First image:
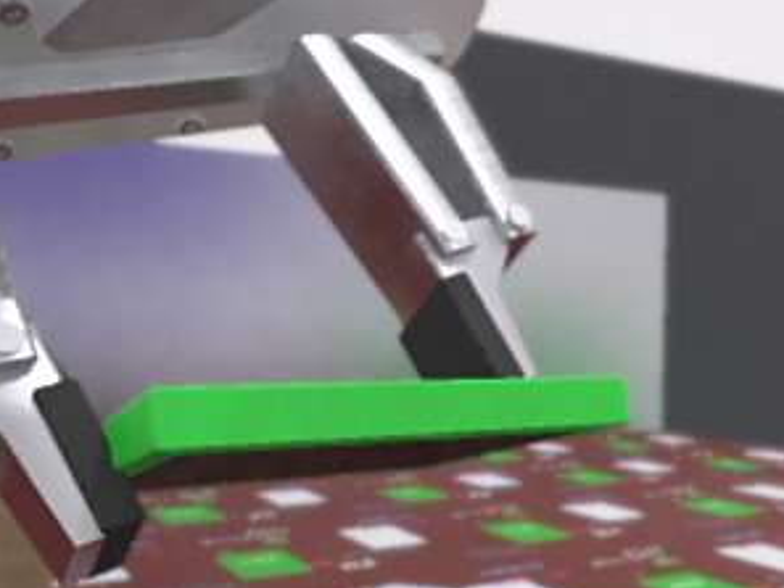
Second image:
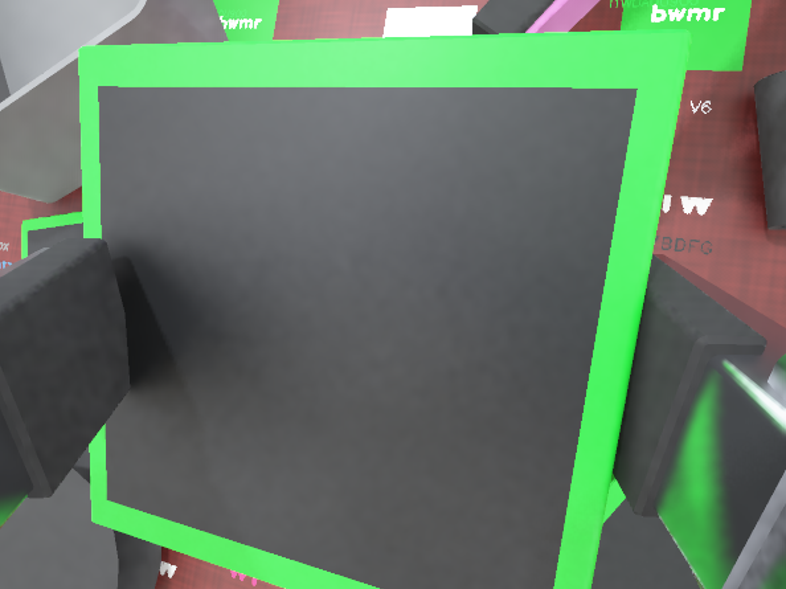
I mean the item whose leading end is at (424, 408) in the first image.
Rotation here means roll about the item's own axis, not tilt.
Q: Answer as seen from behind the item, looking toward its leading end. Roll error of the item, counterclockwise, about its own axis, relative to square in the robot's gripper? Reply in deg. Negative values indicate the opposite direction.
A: 16

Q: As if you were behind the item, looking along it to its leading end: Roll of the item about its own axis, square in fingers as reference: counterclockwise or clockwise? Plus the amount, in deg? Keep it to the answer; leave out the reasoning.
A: counterclockwise, 16°

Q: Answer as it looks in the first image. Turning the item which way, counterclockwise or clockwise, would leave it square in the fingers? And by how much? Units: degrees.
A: counterclockwise, 16°

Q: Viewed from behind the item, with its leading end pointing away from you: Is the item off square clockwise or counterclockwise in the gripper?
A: counterclockwise
